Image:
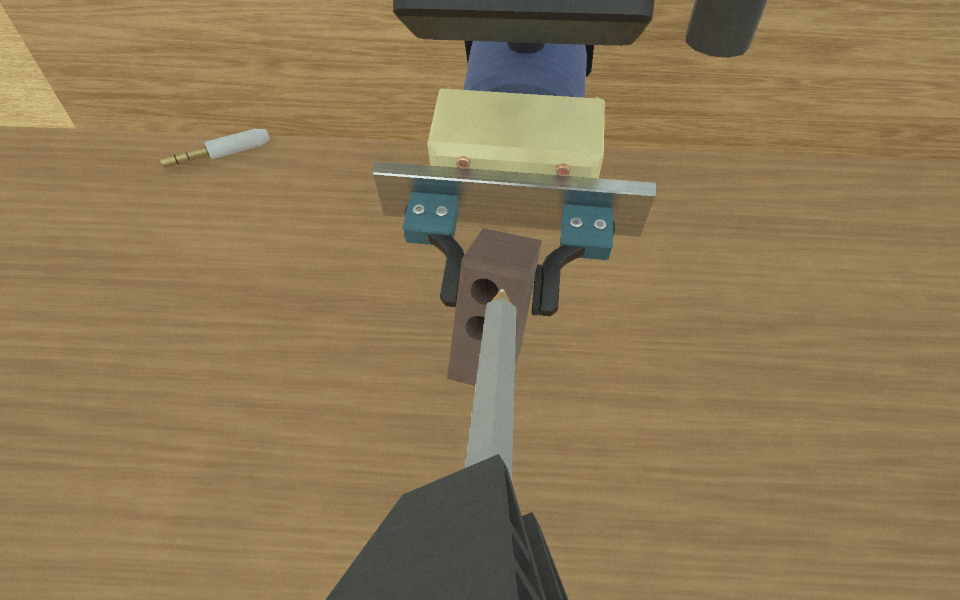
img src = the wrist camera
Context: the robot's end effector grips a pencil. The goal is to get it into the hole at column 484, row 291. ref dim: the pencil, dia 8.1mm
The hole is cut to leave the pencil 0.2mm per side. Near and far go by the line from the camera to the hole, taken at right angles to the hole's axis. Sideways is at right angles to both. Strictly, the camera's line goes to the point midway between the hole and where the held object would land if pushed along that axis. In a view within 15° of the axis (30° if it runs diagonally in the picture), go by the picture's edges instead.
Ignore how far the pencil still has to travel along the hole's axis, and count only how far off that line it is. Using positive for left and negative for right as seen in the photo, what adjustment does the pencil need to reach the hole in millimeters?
+4 mm
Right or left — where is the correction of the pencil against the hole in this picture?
Left
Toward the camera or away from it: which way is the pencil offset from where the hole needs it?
Toward
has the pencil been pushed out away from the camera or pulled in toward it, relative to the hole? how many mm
pulled in toward the camera, 12 mm
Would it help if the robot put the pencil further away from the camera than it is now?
Yes
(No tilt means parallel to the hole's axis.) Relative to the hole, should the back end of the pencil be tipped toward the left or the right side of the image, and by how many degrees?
Toward the left side, 8 degrees
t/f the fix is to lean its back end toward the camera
false
